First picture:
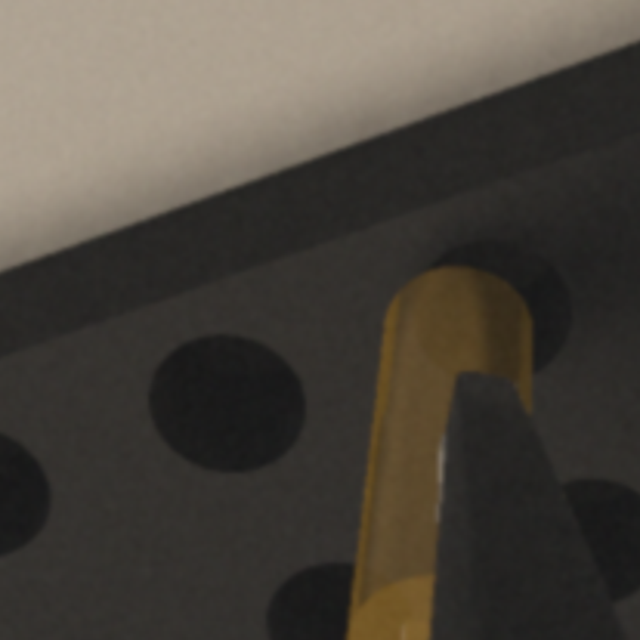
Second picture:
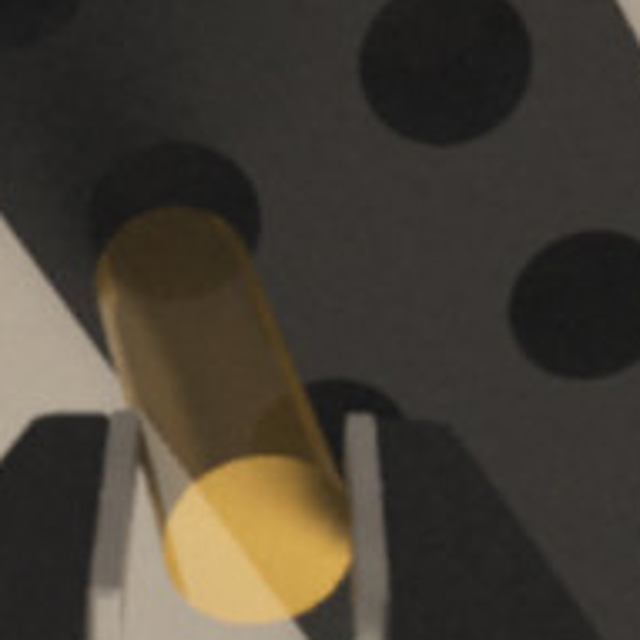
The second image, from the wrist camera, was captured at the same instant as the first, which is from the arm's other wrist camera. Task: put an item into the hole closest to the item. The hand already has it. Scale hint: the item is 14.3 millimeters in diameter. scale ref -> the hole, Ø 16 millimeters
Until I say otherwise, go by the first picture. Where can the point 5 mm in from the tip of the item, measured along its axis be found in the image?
[457, 353]

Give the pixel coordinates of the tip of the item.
[459, 326]

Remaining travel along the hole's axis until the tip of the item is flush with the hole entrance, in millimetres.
4.8 mm

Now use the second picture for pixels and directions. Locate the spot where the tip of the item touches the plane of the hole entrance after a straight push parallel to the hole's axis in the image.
[170, 254]

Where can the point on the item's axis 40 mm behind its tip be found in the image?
[241, 484]

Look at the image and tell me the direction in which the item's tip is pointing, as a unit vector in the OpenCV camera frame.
[-0.20, -0.46, 0.86]

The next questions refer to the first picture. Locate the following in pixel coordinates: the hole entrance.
[492, 313]

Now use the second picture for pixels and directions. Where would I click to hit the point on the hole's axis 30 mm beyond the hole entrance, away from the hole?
[190, 363]

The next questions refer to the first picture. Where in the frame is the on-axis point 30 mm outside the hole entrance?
[490, 464]

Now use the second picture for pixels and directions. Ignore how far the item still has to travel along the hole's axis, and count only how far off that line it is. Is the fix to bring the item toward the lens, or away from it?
Toward the lens, 3.3 mm.

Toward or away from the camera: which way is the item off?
Away from the camera

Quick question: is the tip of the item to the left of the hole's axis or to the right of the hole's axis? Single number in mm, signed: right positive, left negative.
-0.7

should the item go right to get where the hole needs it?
yes

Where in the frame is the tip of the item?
[173, 275]

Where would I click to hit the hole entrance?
[175, 221]

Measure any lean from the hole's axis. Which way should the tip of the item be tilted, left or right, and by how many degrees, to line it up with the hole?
Right, 5 degrees

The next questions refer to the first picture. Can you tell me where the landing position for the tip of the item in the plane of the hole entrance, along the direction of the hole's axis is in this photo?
[460, 304]

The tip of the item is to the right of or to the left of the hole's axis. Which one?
Left
